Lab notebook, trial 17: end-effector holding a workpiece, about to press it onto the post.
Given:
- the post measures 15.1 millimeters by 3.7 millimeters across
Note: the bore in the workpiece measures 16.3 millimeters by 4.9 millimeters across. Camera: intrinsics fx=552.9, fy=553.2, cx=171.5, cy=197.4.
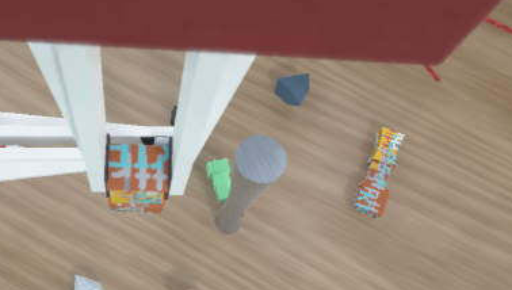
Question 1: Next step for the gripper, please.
Move the workpiece 16.2 mm right and 29.4 mm up in the image. Then slide it straight on.
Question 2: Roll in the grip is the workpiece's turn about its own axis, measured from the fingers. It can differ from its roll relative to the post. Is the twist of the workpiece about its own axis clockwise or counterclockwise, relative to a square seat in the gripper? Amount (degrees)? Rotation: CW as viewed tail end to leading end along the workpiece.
0°
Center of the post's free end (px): (171, 139)
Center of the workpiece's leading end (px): (136, 199)
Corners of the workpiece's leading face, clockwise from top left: (111, 185), (162, 187), (161, 213), (110, 211)
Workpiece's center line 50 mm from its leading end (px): (137, 181)
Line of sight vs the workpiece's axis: 8°
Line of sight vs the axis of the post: 14°
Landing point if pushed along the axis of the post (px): (136, 200)
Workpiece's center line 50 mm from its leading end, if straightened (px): (137, 182)
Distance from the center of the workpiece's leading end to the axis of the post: 33.5 mm
